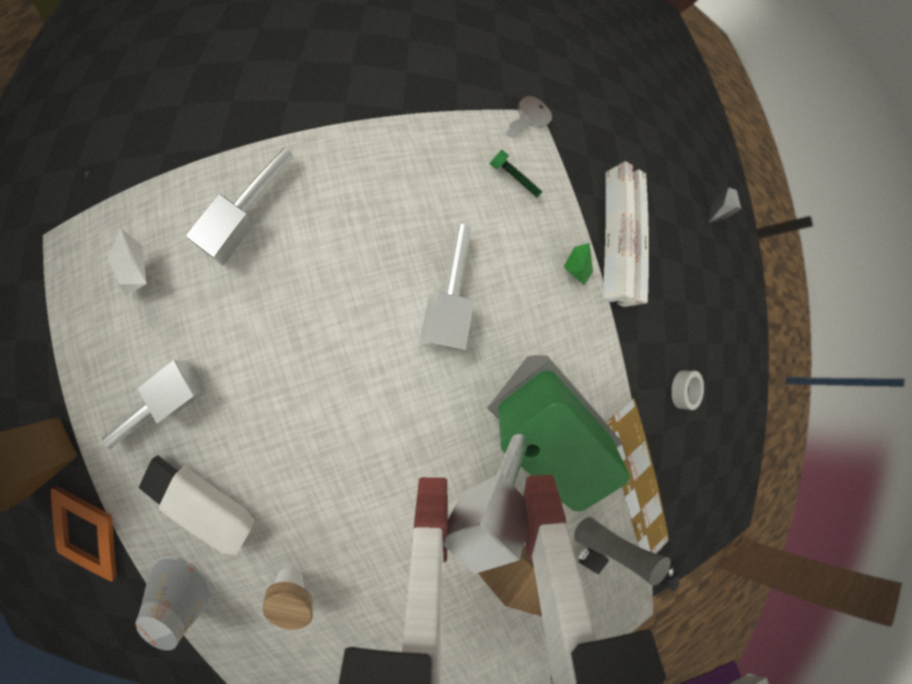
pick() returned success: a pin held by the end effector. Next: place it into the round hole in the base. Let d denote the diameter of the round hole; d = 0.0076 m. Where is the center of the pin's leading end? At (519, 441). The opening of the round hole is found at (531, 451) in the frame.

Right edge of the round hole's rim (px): (540, 449)
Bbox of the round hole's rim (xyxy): [523, 444, 540, 457]
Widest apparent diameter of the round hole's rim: 17 px
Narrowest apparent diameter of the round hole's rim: 13 px
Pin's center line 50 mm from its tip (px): (487, 526)
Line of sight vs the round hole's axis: 40°
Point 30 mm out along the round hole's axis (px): (539, 499)
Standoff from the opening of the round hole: 0.008 m
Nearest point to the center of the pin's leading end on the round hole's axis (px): (533, 462)
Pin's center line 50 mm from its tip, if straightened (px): (531, 538)
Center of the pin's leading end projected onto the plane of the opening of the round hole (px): (517, 430)
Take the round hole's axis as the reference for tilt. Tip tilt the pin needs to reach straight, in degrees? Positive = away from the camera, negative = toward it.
-8°
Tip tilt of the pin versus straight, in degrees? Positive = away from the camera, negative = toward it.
+8°
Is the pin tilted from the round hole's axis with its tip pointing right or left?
Right
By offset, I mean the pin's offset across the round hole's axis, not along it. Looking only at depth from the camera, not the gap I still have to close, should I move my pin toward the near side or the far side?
Toward the far side.
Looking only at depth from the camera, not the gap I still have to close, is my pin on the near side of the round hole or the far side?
It's on the near side.
